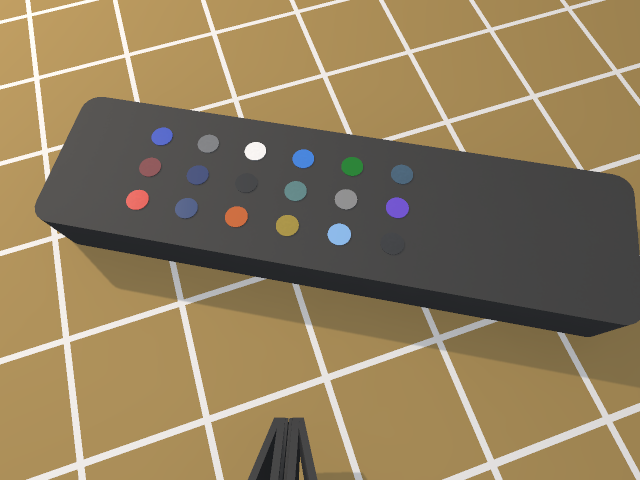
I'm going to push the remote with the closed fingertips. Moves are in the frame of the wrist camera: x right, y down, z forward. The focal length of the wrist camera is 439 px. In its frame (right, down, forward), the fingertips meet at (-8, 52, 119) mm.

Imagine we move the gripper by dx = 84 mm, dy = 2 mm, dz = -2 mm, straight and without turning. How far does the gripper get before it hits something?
All the way

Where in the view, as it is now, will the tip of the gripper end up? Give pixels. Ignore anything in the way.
(604, 441)

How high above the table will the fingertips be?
12 mm

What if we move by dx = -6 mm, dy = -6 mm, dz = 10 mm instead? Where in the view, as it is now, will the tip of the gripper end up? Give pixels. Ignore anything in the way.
(272, 395)

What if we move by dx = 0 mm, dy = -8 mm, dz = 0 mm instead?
(289, 399)

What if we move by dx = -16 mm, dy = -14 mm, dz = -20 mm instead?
(211, 408)
